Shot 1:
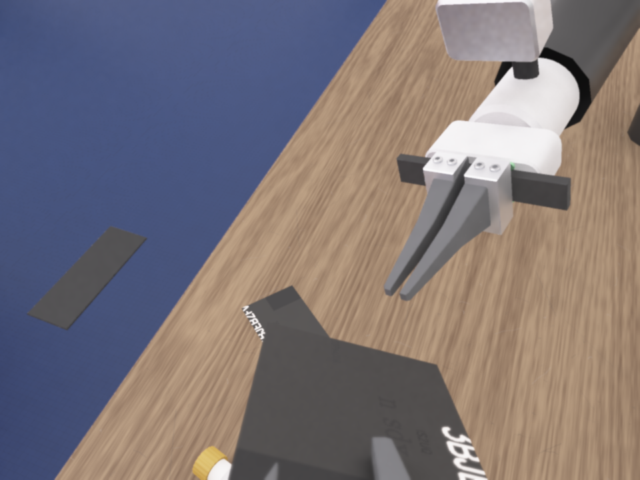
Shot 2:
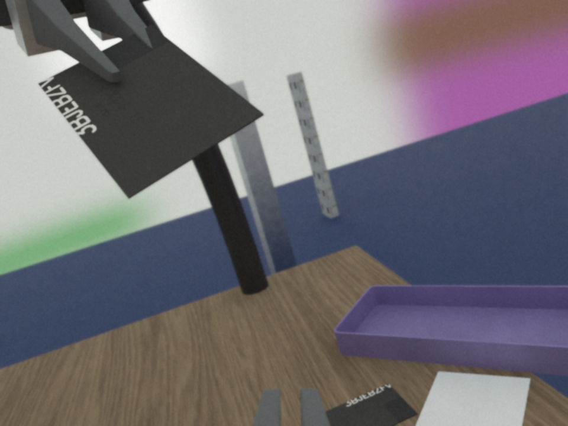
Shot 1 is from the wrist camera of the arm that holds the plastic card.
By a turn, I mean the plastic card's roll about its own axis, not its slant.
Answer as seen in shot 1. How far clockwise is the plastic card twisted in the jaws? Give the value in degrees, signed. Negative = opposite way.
15.8
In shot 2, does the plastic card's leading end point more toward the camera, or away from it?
Toward
